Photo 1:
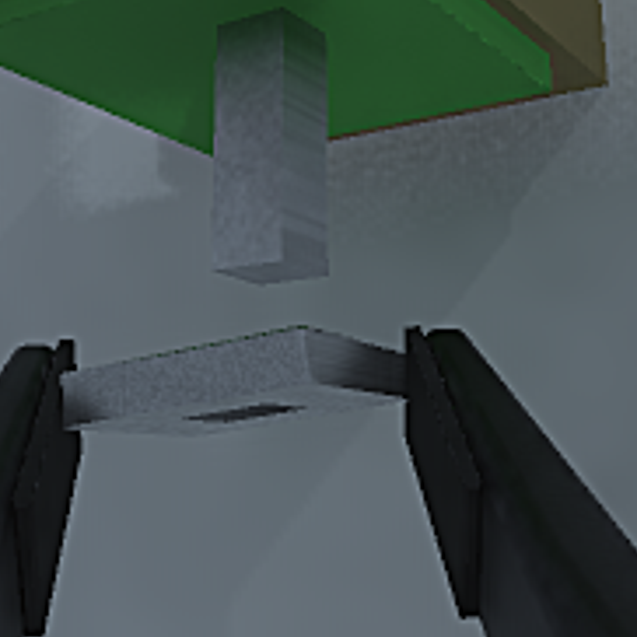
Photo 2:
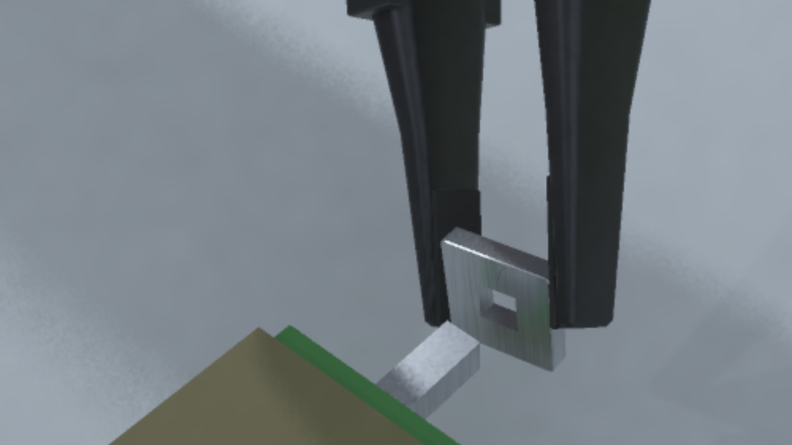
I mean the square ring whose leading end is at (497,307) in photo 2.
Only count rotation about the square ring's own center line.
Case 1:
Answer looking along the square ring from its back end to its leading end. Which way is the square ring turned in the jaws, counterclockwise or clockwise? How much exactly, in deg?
Counterclockwise, 27.2°
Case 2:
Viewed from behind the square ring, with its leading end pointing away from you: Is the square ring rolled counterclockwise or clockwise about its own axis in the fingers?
Counterclockwise
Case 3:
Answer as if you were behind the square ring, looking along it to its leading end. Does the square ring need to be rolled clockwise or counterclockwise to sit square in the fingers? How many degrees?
Clockwise, 27.2°
